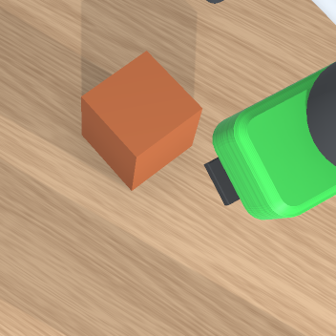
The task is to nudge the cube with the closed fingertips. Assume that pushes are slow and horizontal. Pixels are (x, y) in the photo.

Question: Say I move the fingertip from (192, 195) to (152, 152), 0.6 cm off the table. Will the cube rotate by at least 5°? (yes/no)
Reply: no
